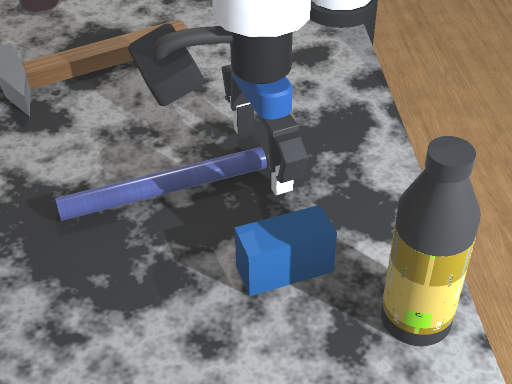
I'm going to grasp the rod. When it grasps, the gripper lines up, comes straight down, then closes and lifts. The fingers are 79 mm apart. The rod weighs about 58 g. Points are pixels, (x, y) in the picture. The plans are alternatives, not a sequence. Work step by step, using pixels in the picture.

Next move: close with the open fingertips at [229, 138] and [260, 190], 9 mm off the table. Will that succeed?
Way in: clear.
The fingers overlap it by 12 mm from their tips.
Width at the pads: 20 mm
Once gripped, the pads press on it head-on.
Weight: about 58 g
Center of mass: [163, 182], 78 mm horizontally from the middle of where it's gripped
The pads can hold that.
Answer: Yes.

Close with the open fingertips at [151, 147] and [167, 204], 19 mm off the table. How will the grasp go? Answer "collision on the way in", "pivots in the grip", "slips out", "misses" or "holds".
Way in: clear.
The fingers overlap it by 2 mm from their tips.
They meet a corner or a slope.
That's too steep for friction to hold.
Answer: slips out

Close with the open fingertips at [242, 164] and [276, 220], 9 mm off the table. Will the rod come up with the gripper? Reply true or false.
Way in: a finger hits the rod at [250, 152].
Answer: false
